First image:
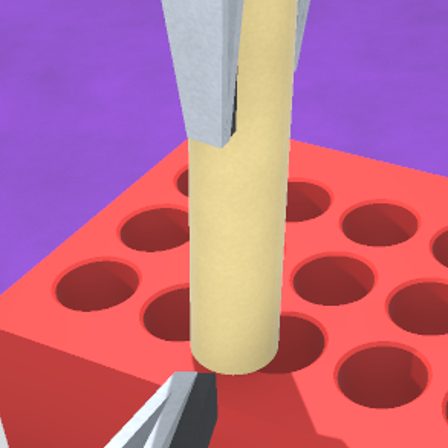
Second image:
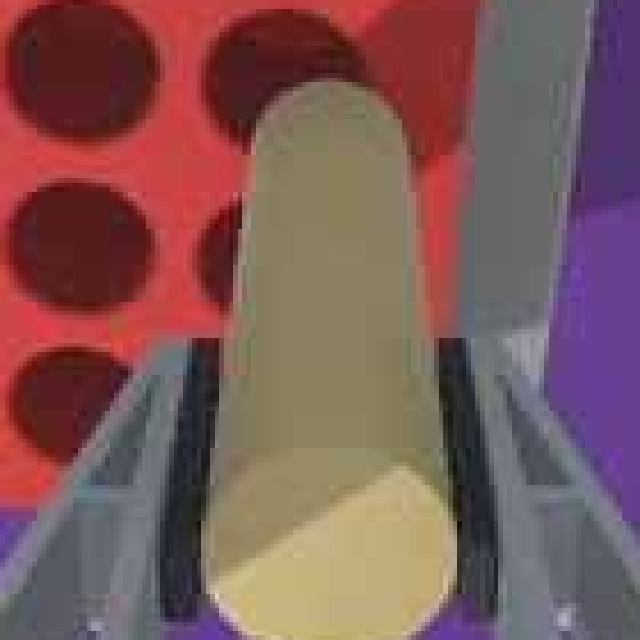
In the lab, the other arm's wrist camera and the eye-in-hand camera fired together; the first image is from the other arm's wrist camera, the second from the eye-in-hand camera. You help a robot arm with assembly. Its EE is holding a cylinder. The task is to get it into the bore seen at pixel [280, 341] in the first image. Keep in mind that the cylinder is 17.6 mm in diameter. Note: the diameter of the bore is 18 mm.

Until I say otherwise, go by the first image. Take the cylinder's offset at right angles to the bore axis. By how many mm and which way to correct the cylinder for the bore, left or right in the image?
9.2 mm right
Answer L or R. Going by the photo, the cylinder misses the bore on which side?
L
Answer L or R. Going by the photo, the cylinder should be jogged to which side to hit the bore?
R
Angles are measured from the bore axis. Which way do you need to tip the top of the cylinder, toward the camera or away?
away
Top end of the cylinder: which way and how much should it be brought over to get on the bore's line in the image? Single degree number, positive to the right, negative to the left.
-6°
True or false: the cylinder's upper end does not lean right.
false
